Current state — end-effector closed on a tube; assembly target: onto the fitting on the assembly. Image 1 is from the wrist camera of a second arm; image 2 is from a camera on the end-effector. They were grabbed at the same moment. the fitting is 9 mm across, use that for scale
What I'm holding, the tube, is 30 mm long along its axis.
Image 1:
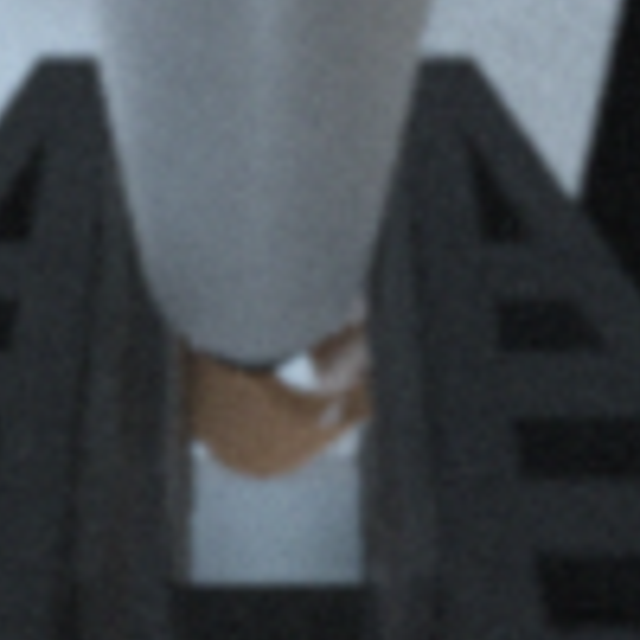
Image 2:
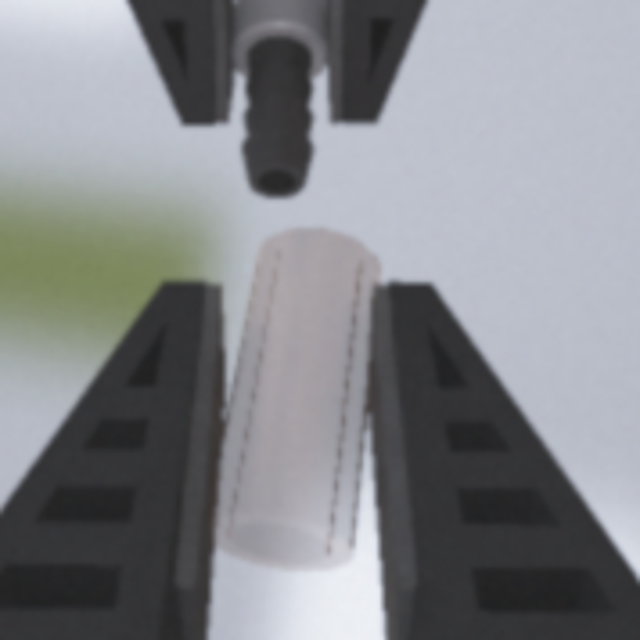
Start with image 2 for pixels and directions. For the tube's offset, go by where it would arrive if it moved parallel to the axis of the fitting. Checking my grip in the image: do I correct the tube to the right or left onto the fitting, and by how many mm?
Left, 4.9 mm

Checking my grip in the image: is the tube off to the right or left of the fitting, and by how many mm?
Right, 4.9 mm

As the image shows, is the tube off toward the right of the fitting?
Yes

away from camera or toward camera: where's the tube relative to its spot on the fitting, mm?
away from camera, 1.4 mm

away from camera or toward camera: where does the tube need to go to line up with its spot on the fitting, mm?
toward camera, 1.4 mm

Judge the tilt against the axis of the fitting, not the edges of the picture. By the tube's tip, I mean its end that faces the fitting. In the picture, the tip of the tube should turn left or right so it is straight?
left

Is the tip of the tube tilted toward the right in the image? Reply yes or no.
yes
